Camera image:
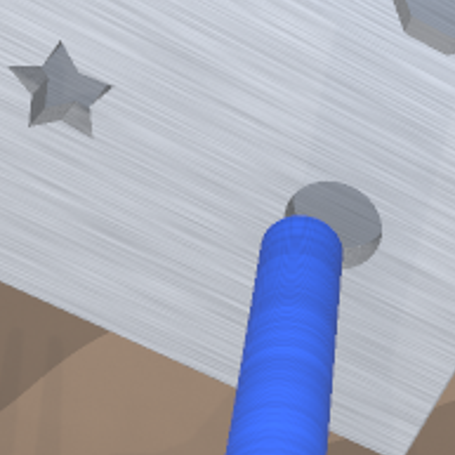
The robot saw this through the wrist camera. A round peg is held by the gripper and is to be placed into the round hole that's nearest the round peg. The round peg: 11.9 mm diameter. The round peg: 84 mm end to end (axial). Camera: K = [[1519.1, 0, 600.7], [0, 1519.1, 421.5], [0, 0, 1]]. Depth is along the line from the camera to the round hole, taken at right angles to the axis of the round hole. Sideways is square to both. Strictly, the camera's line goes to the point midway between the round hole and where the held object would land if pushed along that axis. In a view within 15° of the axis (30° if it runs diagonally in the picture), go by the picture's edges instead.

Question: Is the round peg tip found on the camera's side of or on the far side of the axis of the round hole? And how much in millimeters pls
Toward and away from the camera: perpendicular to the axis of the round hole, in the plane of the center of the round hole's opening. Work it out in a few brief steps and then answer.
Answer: Tip at [301, 251], round hole at [333, 226]
Gap along the axis ≈ 7.7 mm
Pushed straight in, it lands at [311, 227]
Its miss has a component of 9.7 px away from the camera
Scale that way ≈ 5.79 px/mm
Offset = 9.7 / 5.79 = 1.7 mm
=> Far side, 1.7 mm

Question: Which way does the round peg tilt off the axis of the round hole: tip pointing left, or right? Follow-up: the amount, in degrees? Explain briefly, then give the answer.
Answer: Tip at [301, 251]
30 mm back along its center line: [287, 365]
If it were straight, that would be at [257, 358]
The difference has a component of 30.6 px right
At about 7.82 px/mm, that's 30.6 / 7.82 = 3.9 mm
Its back end leans asin(3.9 / 30) = 7° that way, so its tip points left
=> Left, 7°

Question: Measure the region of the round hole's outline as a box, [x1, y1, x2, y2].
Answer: [283, 181, 382, 269]

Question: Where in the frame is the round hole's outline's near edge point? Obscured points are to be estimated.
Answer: [349, 185]

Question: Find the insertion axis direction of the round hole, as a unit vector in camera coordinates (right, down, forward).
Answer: [0.03, -0.56, 0.83]

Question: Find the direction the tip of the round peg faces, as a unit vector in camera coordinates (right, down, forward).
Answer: [-0.10, -0.59, 0.80]
